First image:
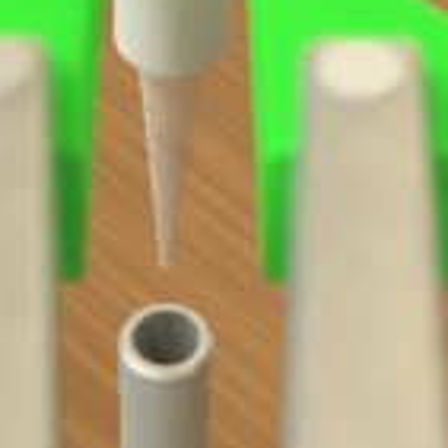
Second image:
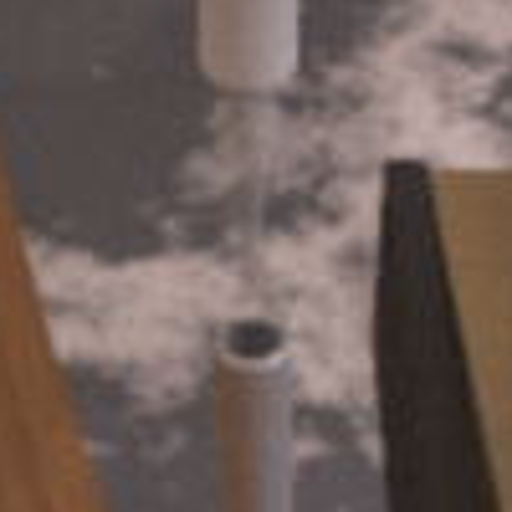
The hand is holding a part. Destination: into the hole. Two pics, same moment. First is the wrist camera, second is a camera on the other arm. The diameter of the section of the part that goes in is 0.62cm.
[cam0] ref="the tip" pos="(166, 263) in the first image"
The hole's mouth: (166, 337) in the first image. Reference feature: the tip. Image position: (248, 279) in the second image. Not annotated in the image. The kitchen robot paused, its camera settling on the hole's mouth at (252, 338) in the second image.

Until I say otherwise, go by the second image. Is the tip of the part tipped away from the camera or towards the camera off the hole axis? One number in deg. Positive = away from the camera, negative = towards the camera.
-2

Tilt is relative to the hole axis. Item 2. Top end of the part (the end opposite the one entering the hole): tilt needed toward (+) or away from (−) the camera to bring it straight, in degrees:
2°

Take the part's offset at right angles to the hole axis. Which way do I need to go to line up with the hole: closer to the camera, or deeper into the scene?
Deeper into the scene.

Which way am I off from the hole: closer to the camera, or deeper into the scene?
Closer to the camera.
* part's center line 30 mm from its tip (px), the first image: (172, 35)
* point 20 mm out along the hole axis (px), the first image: (168, 195)
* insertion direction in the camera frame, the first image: [-0.02, 0.84, 0.55]
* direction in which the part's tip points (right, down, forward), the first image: [-0.03, 0.81, 0.58]
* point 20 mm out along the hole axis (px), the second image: (250, 210)
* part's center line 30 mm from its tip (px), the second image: (248, 63)
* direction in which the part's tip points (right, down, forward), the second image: [0.01, 0.71, 0.71]
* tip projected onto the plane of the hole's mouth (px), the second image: (249, 342)
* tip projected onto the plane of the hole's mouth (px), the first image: (166, 331)
